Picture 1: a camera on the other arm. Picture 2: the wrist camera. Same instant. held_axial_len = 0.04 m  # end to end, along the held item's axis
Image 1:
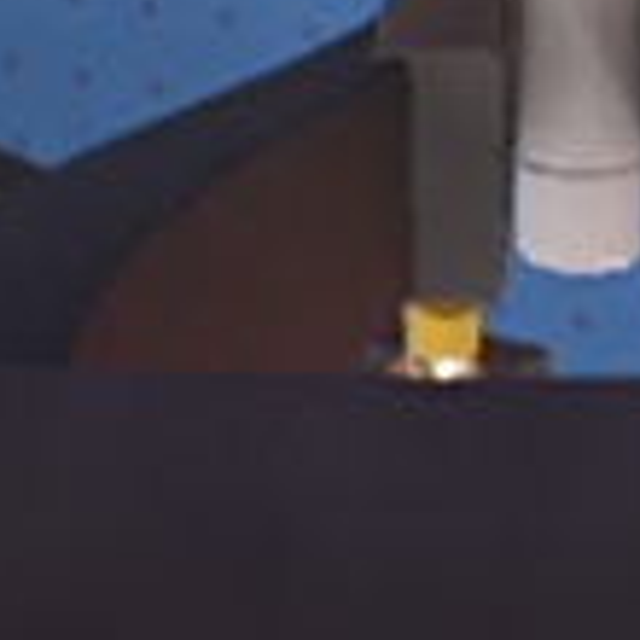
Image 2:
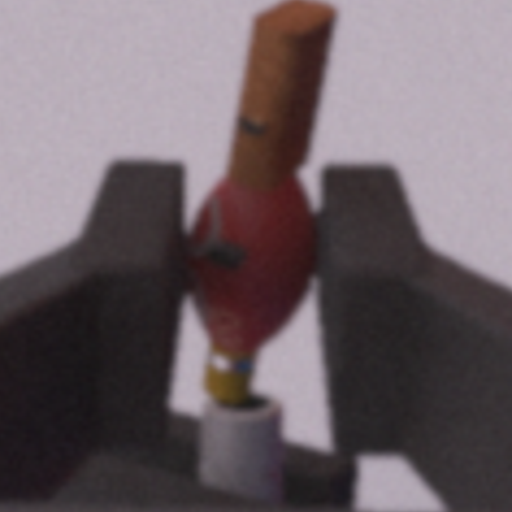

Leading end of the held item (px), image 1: (444, 301)
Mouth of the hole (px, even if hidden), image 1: (580, 252)
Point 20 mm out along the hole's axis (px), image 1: (579, 511)
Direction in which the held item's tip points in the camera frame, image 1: [0.09, -0.91, -0.41]
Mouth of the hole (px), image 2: (243, 402)
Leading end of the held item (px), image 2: (226, 390)
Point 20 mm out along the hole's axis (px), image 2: (246, 219)
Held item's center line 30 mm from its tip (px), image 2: (278, 111)
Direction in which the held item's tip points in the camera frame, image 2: [-0.16, 0.88, 0.44]
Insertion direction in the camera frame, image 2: [-0.01, 0.96, 0.27]
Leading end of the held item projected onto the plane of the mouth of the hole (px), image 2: (225, 436)
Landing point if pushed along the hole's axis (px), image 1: (444, 236)

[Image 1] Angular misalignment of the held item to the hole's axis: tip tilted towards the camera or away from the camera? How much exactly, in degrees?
Towards, 13 deg

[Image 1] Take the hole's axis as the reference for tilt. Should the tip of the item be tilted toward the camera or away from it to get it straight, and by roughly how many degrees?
Away from the camera, 13°

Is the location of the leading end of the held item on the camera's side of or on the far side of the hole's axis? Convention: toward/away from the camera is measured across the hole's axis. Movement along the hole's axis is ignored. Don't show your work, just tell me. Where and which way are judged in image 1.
Far side

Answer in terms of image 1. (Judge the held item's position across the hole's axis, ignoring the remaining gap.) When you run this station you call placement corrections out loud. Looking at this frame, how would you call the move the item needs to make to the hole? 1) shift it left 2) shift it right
2

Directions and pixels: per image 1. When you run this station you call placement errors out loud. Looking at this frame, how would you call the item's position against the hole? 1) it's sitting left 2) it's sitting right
1
